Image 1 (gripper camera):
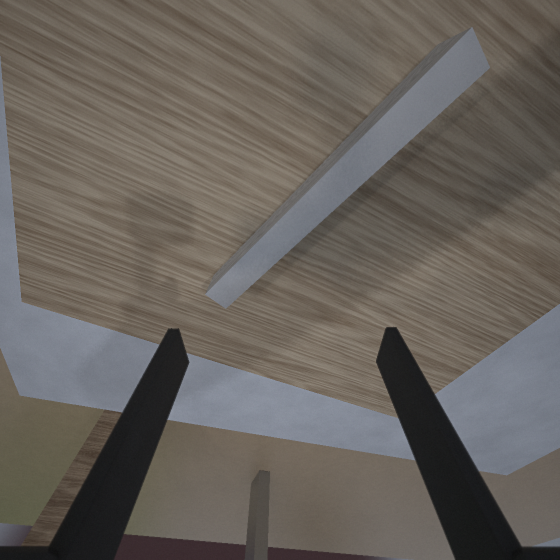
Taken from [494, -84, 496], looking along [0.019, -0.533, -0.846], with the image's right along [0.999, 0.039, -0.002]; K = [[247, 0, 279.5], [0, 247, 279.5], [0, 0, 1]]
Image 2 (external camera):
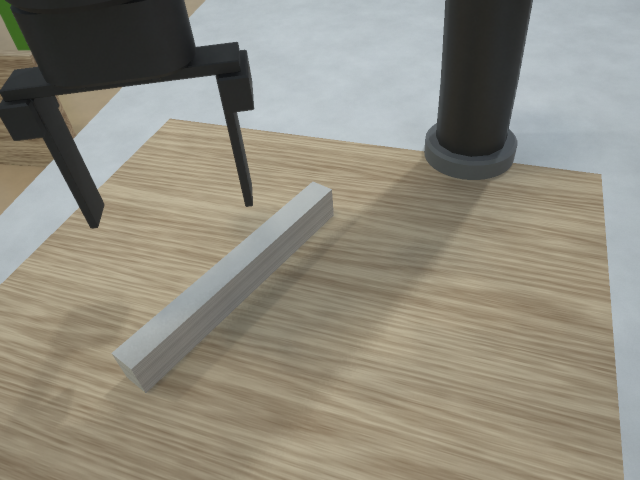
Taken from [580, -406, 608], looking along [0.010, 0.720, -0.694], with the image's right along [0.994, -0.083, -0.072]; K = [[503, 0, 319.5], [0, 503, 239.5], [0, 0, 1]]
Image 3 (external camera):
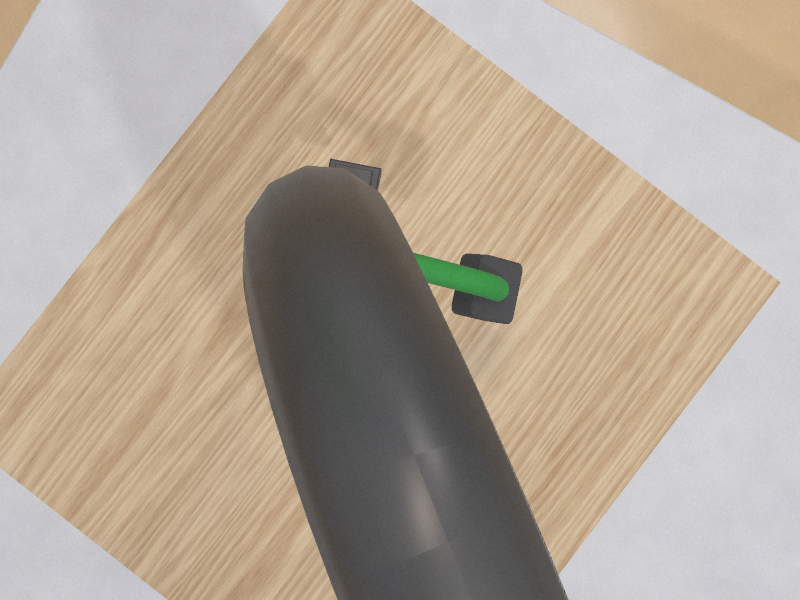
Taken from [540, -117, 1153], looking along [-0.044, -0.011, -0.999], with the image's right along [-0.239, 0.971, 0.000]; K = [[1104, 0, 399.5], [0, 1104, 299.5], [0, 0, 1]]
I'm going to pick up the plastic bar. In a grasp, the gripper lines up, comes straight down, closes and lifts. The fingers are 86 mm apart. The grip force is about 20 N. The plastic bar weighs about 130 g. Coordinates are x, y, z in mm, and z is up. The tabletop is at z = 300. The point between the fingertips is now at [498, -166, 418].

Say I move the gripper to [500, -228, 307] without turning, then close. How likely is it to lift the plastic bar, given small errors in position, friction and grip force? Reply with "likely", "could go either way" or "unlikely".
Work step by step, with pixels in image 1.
Open fingertips: [236, 302] and [325, 302]
Their height above the table: 7 mm
Way in: clear.
Between the pads: nothing. They close 5 mm to the side of it.
Answer: unlikely
